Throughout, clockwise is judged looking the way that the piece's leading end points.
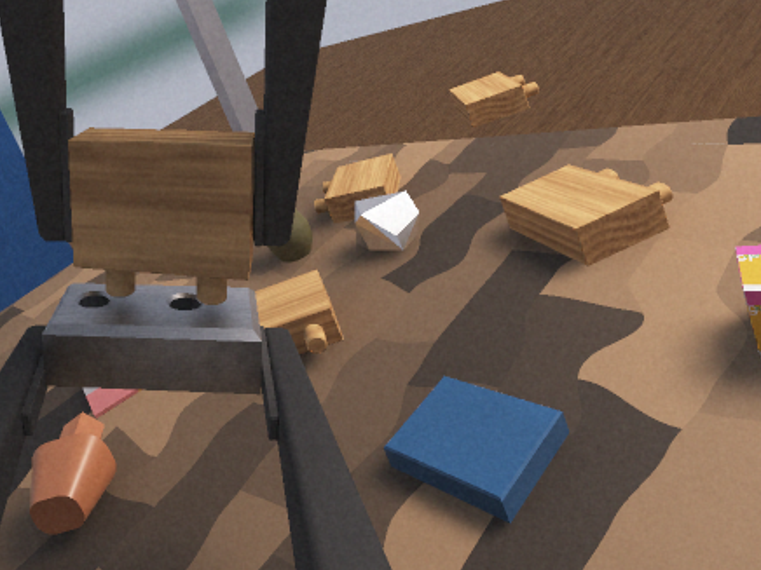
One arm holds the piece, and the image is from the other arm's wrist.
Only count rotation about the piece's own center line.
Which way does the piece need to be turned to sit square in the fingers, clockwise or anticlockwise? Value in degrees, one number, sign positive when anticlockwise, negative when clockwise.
7
